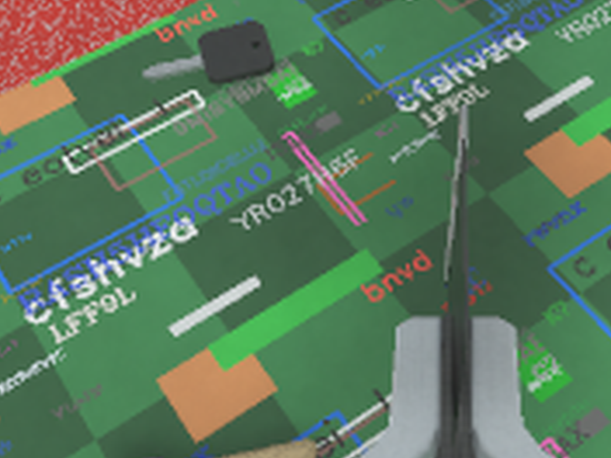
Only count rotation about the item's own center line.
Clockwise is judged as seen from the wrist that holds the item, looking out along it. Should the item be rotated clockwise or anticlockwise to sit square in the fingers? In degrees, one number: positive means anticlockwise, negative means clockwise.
5
